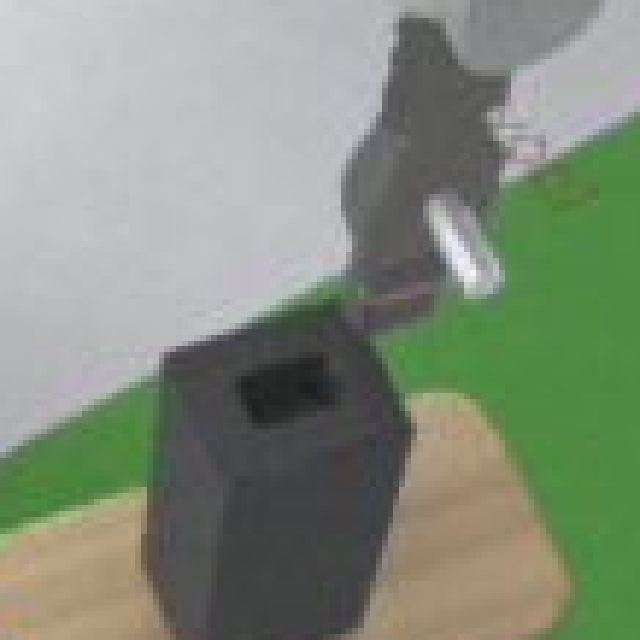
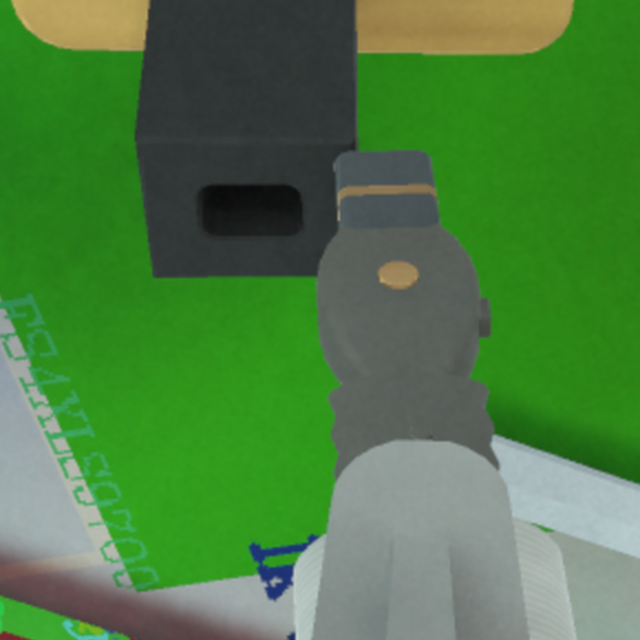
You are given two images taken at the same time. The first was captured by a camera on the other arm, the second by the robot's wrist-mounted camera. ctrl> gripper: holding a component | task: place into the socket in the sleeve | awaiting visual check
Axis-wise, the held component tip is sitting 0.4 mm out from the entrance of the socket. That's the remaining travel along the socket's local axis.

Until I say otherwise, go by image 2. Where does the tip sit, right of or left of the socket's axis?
Right
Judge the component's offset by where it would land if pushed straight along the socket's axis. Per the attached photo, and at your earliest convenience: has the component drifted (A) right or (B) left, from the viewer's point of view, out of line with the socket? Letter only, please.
A
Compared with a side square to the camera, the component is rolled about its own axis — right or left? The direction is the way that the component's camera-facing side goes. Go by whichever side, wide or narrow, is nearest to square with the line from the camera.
Right
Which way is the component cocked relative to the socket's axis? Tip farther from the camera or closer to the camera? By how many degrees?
Farther, 3°
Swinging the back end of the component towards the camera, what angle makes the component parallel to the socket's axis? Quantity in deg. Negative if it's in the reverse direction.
-3
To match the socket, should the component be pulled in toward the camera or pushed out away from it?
Pushed out
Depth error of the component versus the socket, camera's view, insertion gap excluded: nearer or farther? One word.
nearer
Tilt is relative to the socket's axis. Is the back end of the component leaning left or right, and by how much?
Right, 3°
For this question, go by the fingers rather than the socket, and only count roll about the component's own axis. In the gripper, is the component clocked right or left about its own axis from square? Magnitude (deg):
0°
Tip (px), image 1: (387, 307)
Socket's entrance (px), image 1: (288, 388)
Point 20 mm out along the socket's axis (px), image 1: (313, 257)
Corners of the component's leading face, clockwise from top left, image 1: (335, 297), (417, 273), (440, 316), (357, 341)
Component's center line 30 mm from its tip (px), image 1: (450, 74)
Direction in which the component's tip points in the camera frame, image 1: [-0.07, 0.49, 0.87]
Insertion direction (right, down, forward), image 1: [-0.04, 0.44, 0.90]
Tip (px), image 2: (383, 174)
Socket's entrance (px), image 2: (251, 212)
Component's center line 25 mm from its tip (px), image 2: (407, 384)
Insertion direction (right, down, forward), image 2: [-0.08, -0.76, 0.64]
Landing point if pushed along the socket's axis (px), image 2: (383, 171)
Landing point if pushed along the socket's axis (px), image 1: (387, 309)
